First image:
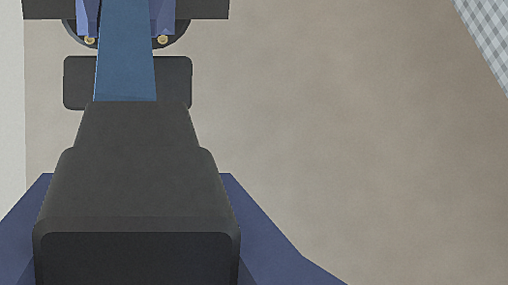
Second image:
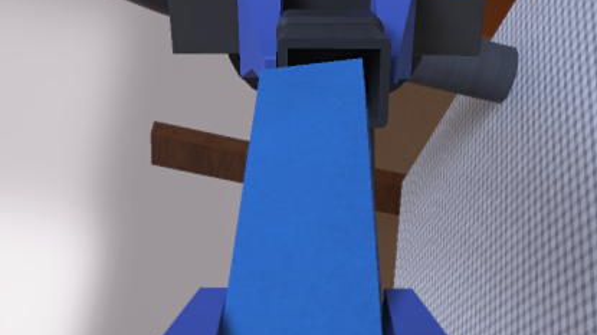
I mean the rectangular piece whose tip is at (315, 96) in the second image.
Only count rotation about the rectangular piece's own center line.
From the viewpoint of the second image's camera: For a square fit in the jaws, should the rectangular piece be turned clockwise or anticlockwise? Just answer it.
Clockwise

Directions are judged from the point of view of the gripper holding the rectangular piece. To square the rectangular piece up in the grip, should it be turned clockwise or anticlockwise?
Clockwise

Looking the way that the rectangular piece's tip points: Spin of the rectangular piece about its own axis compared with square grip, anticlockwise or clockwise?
Anticlockwise
